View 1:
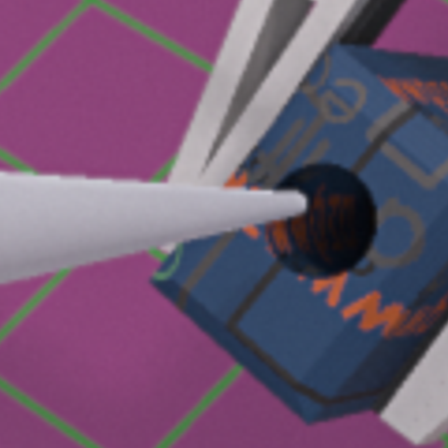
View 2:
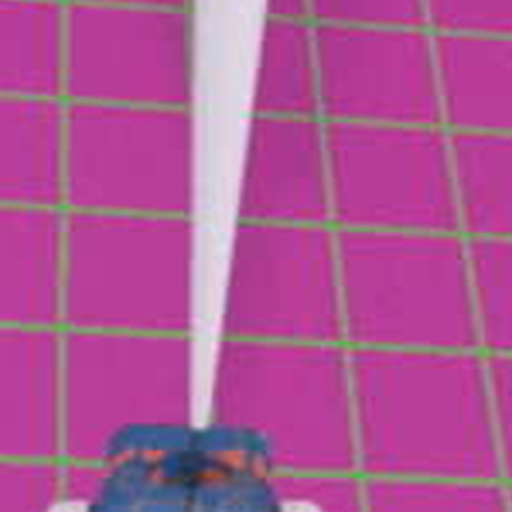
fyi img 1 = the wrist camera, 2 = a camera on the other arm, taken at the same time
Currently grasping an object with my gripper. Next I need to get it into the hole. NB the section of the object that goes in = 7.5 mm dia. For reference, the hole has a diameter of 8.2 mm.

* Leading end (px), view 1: [296, 204]
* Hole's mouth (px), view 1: [320, 221]
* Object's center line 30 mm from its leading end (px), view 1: [79, 221]
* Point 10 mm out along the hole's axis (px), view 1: [269, 223]
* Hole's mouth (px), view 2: [188, 469]
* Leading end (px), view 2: [198, 426]
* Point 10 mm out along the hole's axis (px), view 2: [190, 367]
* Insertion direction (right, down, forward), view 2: [-0.01, 0.97, 0.23]
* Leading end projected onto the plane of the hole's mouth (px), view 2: [197, 474]
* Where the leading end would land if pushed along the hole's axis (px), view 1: [319, 203]

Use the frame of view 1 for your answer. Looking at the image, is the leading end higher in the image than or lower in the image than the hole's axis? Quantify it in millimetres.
Higher, 1.3 mm

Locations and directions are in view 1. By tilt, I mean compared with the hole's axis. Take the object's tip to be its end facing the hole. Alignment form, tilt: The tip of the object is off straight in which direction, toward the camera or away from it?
The tip is off straight by 5° toward the camera.

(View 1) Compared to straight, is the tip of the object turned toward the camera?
Yes

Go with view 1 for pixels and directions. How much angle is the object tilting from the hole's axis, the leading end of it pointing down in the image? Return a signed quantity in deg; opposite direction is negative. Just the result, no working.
-1

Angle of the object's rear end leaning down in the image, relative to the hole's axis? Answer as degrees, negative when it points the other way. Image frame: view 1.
1

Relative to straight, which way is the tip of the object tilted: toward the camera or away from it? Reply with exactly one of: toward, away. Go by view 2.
toward
